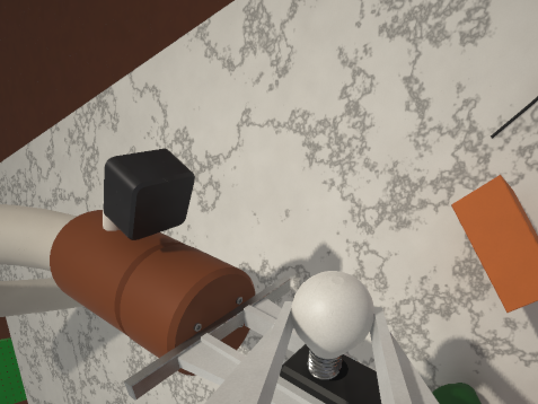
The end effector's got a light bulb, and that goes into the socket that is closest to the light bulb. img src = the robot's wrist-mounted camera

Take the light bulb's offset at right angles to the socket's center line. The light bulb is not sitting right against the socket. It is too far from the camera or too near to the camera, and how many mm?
Too near to the camera, by 1.5 mm.
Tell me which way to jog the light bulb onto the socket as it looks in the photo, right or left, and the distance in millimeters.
Right, 3.6 millimeters
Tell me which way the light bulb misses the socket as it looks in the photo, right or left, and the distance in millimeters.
Left, 3.6 millimeters
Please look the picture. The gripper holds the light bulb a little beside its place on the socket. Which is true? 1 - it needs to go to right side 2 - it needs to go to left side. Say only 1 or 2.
1
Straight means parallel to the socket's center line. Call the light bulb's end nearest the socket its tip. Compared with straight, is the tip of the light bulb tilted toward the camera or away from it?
The tip is tilted 5.6° away from the camera.
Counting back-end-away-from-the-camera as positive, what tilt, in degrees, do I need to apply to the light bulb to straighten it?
5.6 degrees
